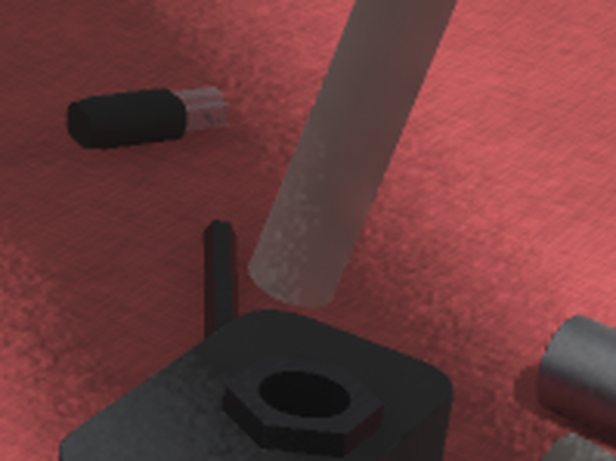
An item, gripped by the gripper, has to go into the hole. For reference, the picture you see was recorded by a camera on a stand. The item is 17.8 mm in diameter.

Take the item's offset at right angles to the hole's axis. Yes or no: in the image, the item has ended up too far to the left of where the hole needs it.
Yes
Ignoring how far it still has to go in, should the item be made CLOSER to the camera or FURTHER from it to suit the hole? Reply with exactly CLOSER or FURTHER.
CLOSER
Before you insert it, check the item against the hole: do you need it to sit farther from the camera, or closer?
Closer
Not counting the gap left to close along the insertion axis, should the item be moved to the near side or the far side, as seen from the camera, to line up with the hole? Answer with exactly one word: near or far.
near
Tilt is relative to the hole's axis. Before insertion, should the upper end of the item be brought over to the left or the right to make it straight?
left
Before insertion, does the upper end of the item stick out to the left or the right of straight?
right
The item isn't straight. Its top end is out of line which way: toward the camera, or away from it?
toward
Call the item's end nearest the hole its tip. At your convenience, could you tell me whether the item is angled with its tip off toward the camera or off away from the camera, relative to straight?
Away
